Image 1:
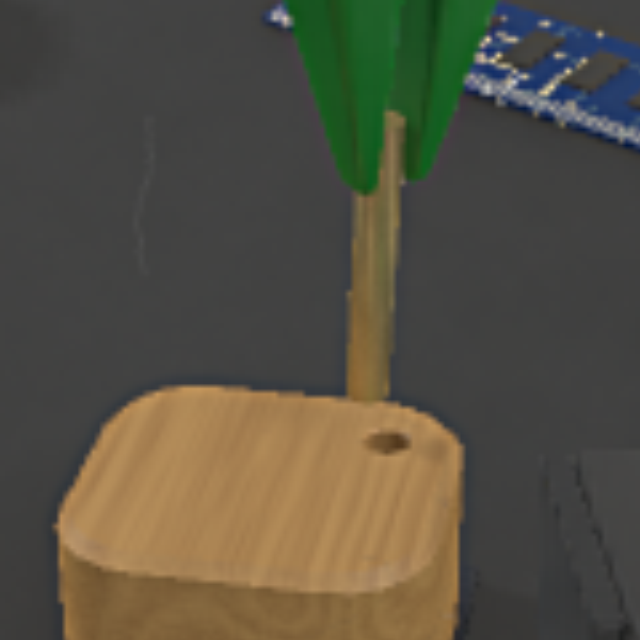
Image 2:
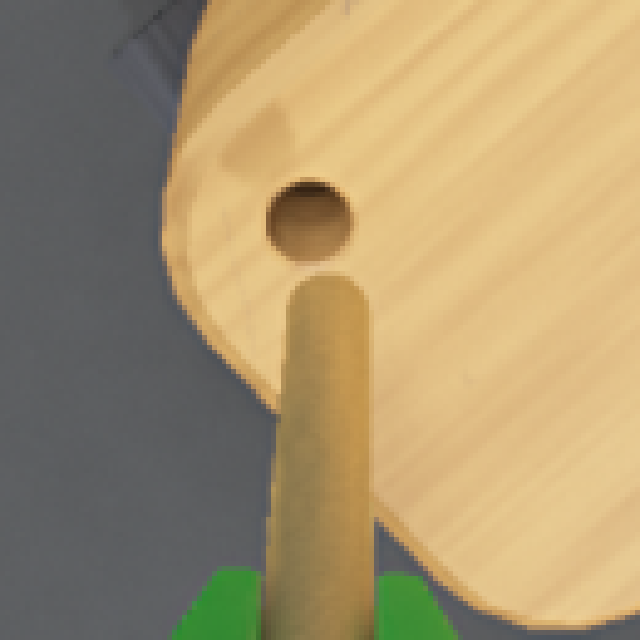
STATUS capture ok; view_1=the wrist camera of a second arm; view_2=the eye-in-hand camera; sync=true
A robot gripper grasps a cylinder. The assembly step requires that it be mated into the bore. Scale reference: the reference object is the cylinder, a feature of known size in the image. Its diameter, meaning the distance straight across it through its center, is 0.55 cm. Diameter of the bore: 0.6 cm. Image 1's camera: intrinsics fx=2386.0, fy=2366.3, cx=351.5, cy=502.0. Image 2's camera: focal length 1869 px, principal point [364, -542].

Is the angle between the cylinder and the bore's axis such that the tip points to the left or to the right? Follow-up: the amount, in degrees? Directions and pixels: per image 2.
1° right

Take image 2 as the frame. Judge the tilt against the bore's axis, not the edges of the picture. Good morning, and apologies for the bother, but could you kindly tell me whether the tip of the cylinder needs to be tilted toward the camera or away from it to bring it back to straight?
Toward

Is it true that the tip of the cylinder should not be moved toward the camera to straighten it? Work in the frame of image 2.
No

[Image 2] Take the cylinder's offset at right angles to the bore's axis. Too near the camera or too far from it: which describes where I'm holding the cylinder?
Too far from it.

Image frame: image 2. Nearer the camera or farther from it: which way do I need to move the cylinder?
Nearer the camera.
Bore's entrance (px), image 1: [387, 440]
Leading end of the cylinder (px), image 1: [366, 392]
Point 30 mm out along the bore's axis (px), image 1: [389, 234]
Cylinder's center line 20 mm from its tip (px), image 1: [374, 257]
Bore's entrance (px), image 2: [308, 225]
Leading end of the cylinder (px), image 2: [328, 314]
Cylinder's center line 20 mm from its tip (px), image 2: [321, 498]
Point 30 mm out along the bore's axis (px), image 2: [303, 510]
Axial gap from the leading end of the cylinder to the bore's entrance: 6.4 mm
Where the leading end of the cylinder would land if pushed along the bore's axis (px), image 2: [328, 263]
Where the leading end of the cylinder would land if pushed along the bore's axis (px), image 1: [366, 435]
